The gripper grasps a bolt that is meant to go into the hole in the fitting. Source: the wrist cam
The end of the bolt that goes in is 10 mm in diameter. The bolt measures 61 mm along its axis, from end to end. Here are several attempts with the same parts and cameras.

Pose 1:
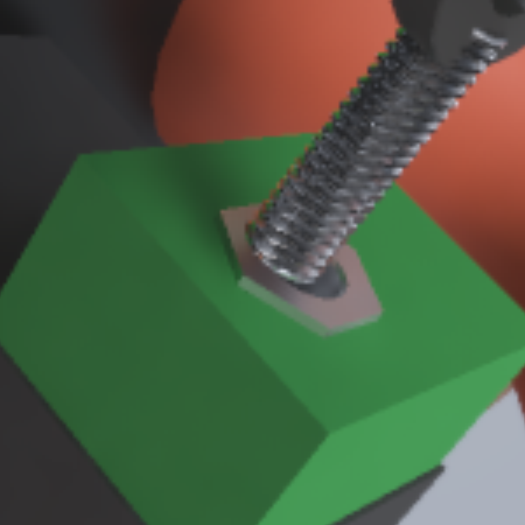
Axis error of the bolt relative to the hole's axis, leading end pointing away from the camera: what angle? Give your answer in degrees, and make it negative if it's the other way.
-4.2
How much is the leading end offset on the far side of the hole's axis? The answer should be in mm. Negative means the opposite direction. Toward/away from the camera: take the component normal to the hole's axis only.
-5.1

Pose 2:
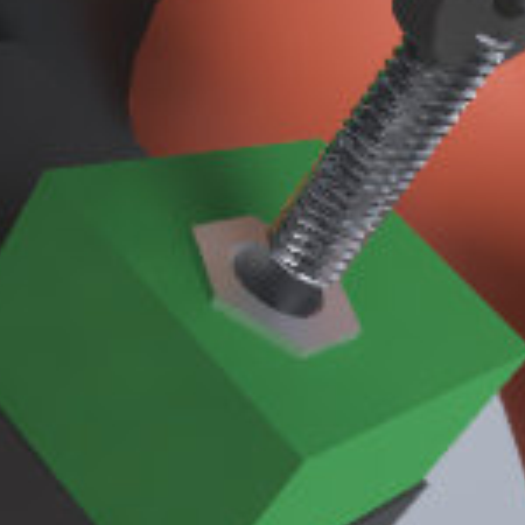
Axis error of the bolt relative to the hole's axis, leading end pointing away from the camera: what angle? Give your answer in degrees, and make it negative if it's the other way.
-0.6
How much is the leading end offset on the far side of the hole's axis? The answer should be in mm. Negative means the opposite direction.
3.0

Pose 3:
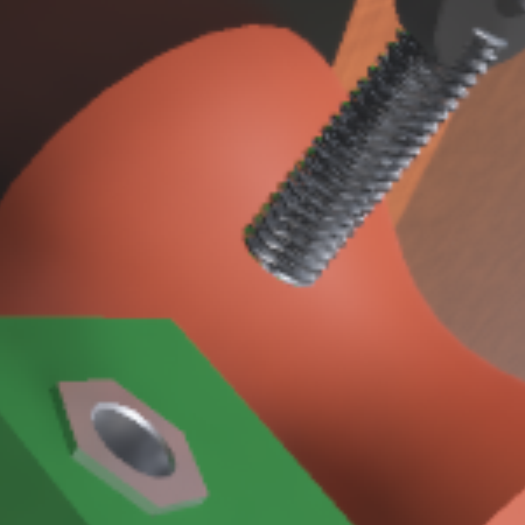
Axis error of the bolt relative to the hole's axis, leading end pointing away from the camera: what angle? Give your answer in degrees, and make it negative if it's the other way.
7.1
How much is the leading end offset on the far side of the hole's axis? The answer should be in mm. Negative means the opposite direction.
-2.5

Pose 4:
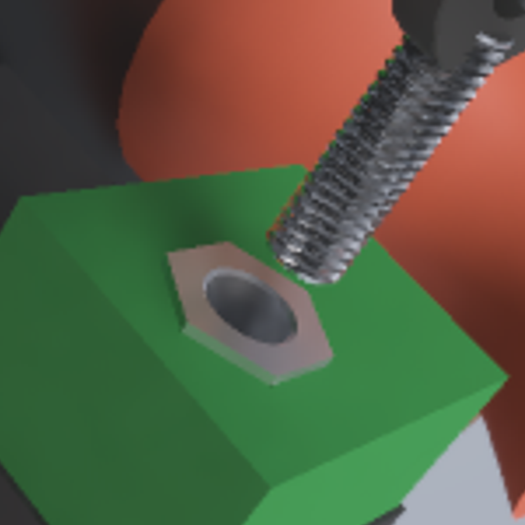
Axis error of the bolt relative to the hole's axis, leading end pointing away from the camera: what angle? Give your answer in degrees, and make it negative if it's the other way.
0.0
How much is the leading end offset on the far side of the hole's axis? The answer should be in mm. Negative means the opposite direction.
3.8

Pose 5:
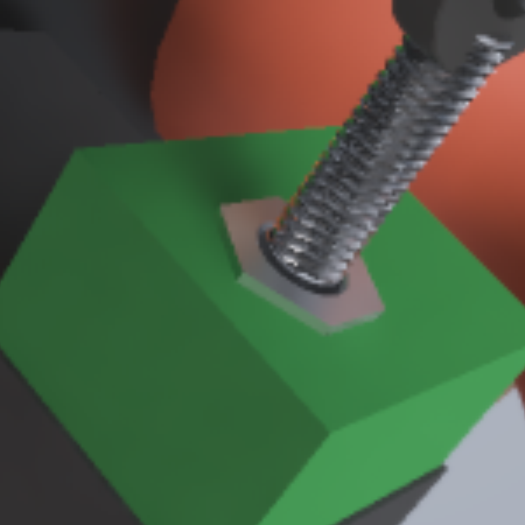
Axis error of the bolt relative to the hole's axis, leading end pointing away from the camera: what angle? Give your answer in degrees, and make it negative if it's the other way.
0.0
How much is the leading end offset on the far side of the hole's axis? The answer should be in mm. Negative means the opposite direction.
0.0

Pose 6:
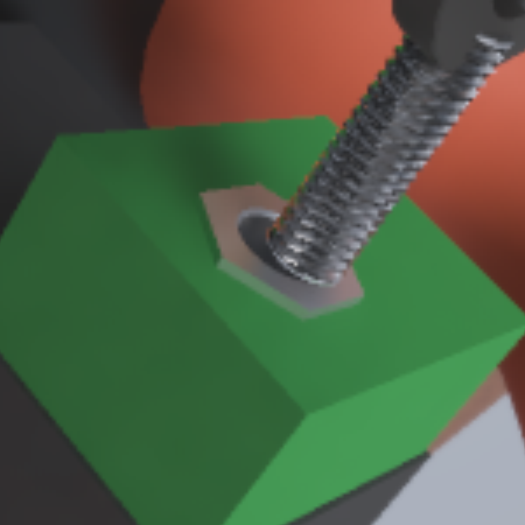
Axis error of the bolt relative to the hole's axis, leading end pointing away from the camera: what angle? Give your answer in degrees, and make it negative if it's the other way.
0.0
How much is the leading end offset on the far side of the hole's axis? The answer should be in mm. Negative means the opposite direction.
-1.6

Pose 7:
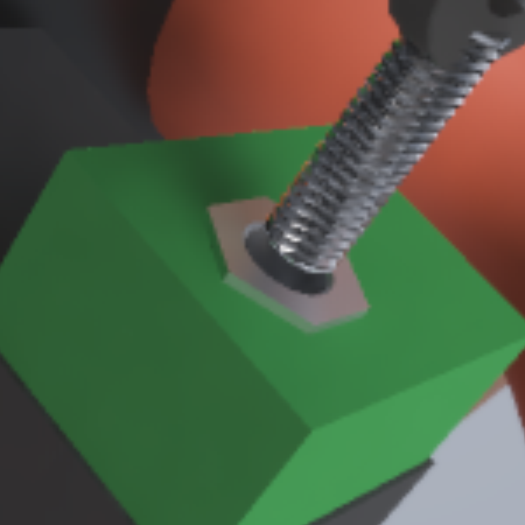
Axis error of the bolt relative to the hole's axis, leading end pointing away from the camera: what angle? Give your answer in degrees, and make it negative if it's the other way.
1.8
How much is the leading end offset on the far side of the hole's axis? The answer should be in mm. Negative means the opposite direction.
-0.2
